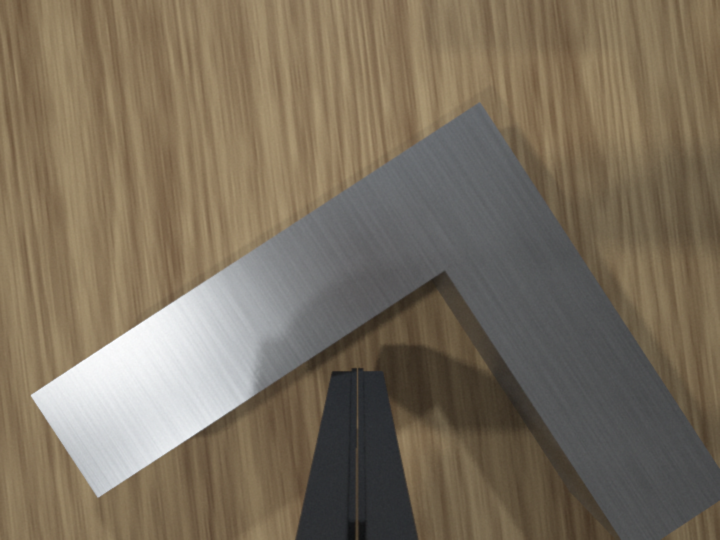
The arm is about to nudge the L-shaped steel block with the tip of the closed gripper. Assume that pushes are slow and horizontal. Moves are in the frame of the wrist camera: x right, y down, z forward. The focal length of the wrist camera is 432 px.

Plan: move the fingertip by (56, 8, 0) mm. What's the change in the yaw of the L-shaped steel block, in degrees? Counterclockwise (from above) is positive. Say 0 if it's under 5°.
13

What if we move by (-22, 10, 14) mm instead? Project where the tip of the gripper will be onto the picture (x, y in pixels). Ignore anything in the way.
(274, 411)
